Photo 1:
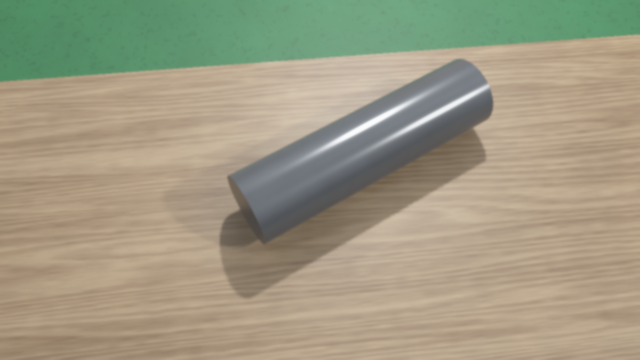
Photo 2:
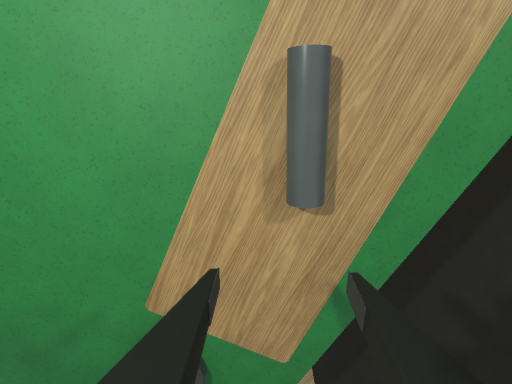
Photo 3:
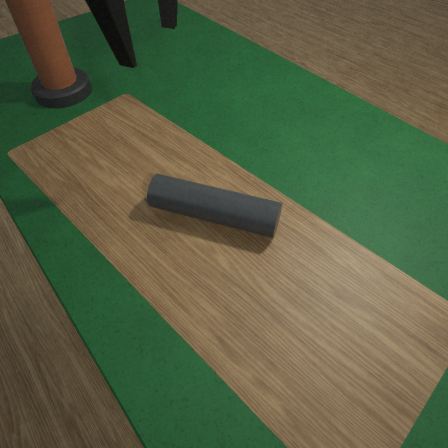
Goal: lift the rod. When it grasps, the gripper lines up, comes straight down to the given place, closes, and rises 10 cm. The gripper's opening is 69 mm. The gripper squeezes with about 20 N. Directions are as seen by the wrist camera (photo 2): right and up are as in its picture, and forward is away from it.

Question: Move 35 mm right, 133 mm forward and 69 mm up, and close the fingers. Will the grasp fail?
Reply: No

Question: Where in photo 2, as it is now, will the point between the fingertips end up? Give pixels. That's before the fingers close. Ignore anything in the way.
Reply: [305, 170]

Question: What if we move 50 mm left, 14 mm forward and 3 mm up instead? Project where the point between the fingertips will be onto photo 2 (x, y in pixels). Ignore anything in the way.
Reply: [196, 268]

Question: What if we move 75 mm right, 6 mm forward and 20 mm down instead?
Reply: [415, 311]
